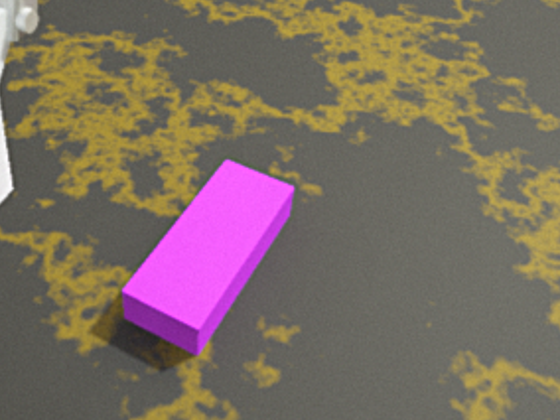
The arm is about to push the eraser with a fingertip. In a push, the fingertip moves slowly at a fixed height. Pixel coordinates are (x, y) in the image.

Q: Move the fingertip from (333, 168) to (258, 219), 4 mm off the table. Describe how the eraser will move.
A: It slides along with almost no turn.
